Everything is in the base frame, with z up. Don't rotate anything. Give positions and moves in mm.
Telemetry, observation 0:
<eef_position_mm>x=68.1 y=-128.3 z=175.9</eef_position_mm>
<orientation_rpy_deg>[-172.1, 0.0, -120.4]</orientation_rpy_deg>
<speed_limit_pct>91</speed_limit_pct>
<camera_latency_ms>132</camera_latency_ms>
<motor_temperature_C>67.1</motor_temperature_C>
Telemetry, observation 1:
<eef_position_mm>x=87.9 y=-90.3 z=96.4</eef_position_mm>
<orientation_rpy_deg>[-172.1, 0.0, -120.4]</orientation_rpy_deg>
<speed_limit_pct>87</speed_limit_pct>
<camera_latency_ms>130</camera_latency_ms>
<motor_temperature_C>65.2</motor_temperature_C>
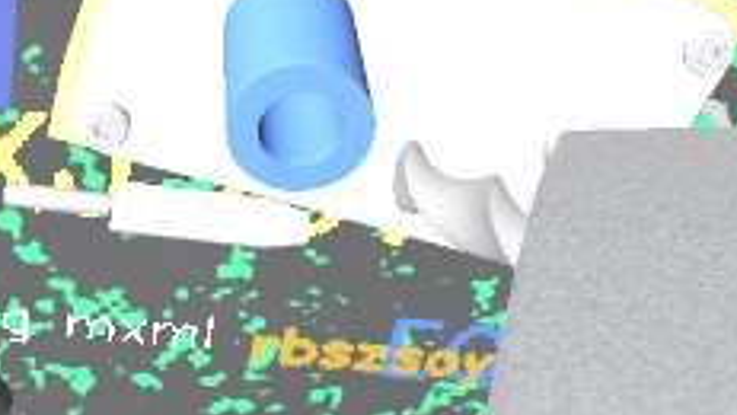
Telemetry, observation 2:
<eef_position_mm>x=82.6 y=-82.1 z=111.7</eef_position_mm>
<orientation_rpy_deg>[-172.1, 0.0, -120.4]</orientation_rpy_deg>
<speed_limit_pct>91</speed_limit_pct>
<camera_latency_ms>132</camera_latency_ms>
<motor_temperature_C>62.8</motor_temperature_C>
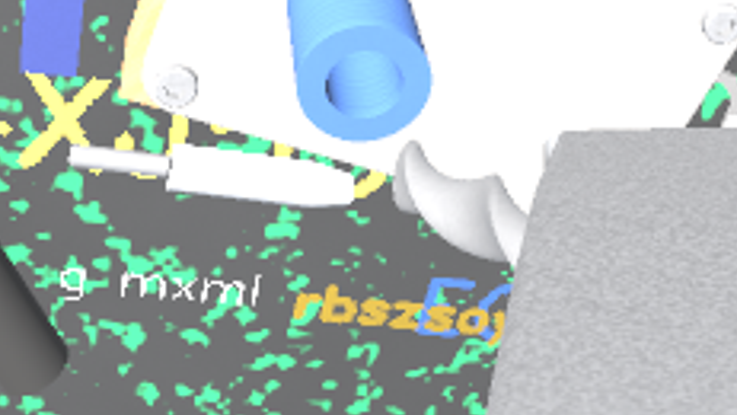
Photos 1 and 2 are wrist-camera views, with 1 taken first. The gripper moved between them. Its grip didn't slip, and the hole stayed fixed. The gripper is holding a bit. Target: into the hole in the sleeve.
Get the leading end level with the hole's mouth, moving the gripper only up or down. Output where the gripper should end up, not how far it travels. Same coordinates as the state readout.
x=82.6 y=-82.1 z=92.6
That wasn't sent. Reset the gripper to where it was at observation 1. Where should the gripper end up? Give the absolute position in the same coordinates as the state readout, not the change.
x=87.9 y=-90.3 z=96.4
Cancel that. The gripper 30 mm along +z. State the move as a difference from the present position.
x=0.0 y=0.0 z=30.0
